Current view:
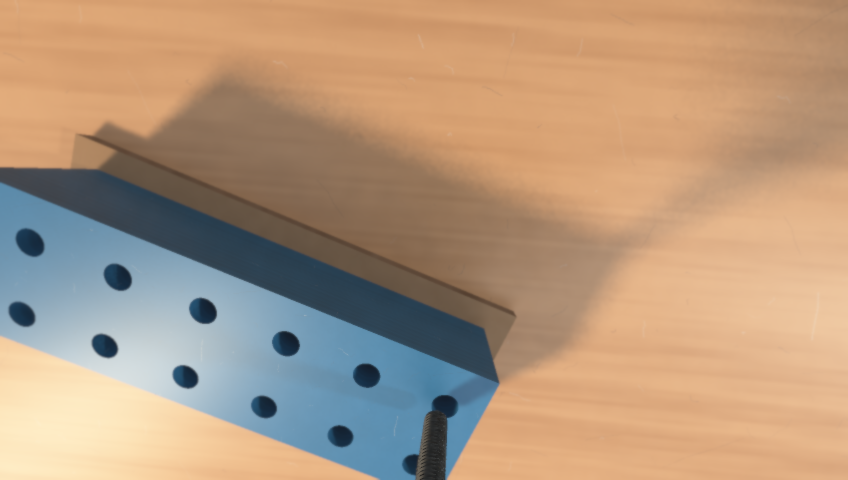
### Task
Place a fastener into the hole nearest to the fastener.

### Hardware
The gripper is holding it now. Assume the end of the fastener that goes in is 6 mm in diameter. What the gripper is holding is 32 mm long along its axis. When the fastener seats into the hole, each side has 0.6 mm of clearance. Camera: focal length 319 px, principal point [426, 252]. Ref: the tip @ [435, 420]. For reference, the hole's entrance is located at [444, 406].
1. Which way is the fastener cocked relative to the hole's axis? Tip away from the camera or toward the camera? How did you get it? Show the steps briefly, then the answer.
If it were straight, the fastener would be seen about 41° from end-on
It's seen about 37° from end-on
Its tail end leans 41 - 37 = 4° toward the camera, so its tip points away from the camera
=> Away
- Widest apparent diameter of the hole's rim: 27 px
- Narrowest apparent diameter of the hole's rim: 23 px
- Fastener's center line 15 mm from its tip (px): [431, 469]
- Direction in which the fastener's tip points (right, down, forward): [0.09, -0.15, 0.98]
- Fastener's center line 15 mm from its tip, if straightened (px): [434, 474]
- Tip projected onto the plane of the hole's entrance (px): [436, 408]
